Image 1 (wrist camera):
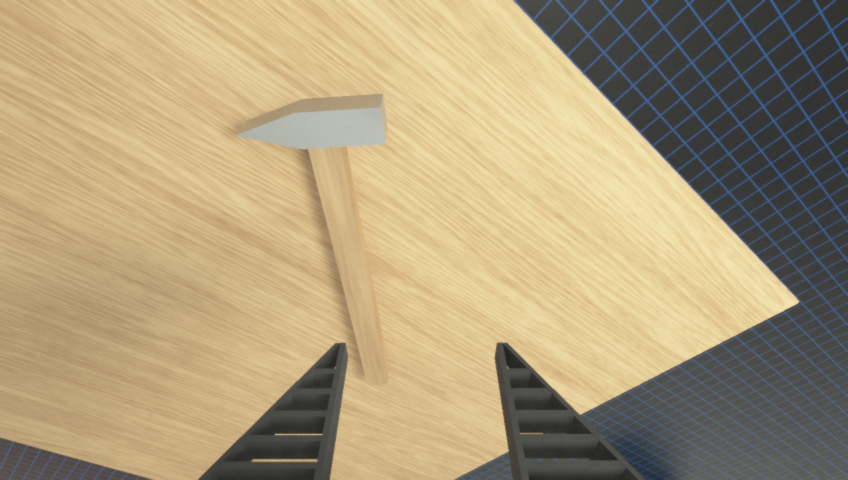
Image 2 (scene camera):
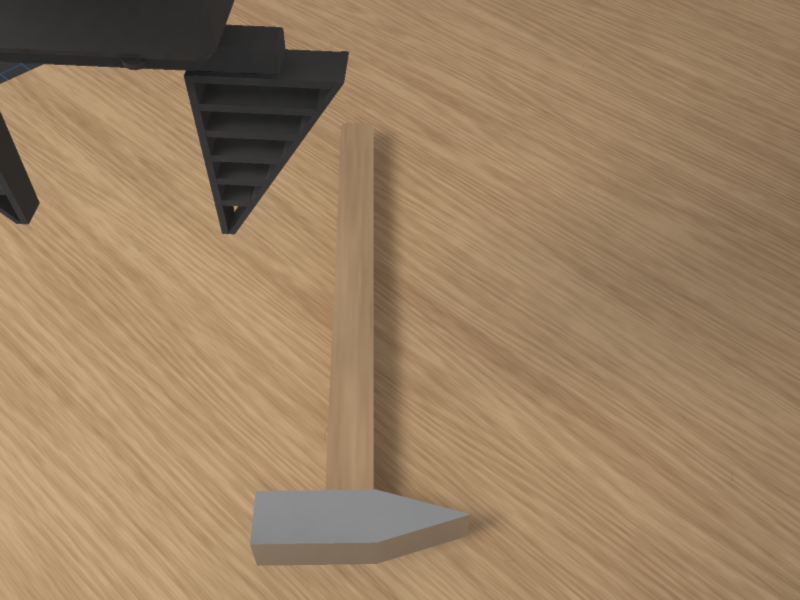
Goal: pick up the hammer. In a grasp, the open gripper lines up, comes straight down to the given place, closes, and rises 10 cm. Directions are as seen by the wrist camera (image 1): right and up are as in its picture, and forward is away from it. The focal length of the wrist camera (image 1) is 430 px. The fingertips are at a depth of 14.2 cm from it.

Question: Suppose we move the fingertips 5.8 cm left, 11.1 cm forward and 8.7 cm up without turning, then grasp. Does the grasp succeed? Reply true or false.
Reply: true
